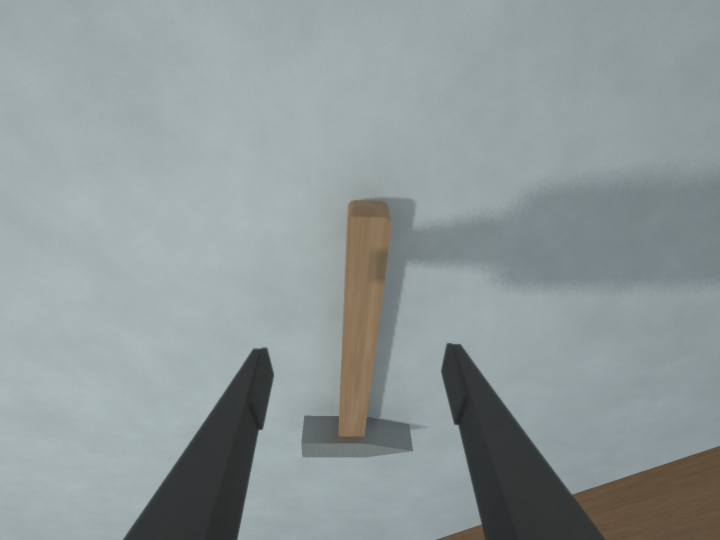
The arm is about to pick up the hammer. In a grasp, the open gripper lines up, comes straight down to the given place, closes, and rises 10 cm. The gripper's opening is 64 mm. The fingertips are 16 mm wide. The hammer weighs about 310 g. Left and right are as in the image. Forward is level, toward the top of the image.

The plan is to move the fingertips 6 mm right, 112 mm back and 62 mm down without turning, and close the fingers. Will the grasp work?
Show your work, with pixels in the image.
Open fingertips: (320, 391) and (410, 389)
Their height above the table: 10 mm
Way in: clear.
The fingers overlap it by 7 mm from their tips.
Width at the pads: 22 mm
Once gripped, the pads press on it head-on.
Weight: about 310 g
Center of mass: (348, 427), 48 mm horizontally from the middle of where it's gripped
The pads can hold that.
Answer: Yes.

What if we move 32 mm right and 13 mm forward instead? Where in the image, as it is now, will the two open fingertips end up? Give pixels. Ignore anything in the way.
(356, 334) and (538, 330)

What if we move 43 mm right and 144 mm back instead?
(376, 508) and (478, 505)

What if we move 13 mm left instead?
(236, 361) and (408, 357)

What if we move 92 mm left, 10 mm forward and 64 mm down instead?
(104, 245) and (234, 243)
